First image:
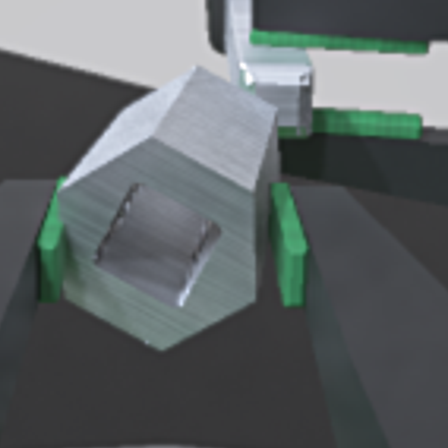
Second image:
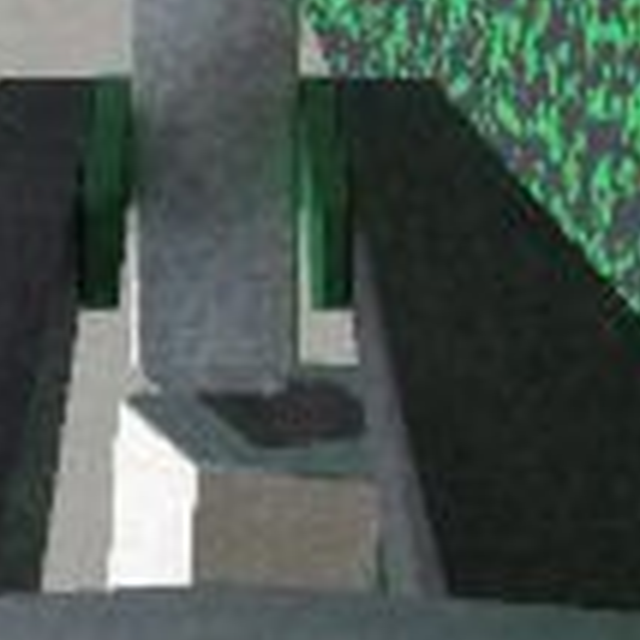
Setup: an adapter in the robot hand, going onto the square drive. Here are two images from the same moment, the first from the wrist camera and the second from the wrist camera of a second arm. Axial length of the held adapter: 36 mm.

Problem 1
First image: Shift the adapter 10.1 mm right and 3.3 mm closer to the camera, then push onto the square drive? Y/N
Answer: No. Swing the adapter's rear end 7° right and 5° farther from the camera, pivoting on its leading end. Turn it 26° counterclockwise, as seen from its rear end. Then make that move, and slide it straight on.
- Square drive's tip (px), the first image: (276, 105)
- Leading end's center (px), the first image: (201, 151)
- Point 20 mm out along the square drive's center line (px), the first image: (289, 156)
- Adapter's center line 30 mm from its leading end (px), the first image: (165, 226)
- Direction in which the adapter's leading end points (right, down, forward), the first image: [0.15, -0.27, 0.95]
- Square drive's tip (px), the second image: (215, 381)
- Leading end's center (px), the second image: (295, 412)
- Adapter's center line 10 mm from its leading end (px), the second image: (285, 560)
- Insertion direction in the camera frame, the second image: [0.00, -0.99, -0.10]
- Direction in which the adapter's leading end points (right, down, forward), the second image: [0.06, -0.97, -0.24]
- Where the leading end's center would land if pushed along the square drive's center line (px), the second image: (295, 348)
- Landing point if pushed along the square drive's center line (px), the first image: (201, 141)
